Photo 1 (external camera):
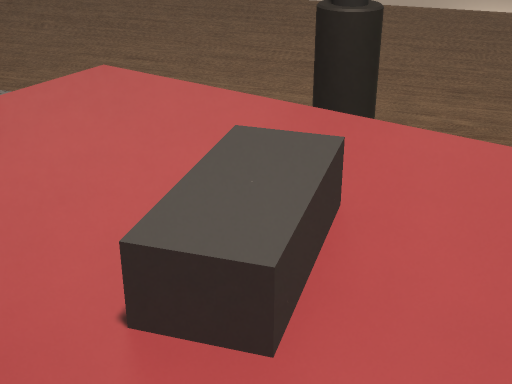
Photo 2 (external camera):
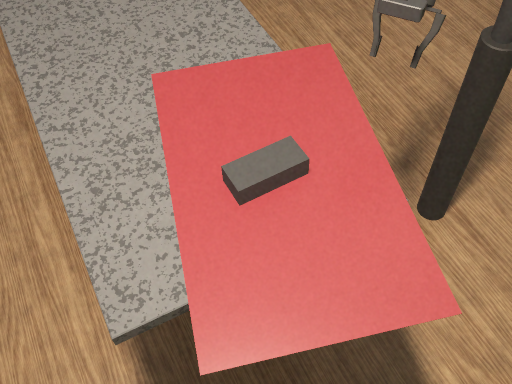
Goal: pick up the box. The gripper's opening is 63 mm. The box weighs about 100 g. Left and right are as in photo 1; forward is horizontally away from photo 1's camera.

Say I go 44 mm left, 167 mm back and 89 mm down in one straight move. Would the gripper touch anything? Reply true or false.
false
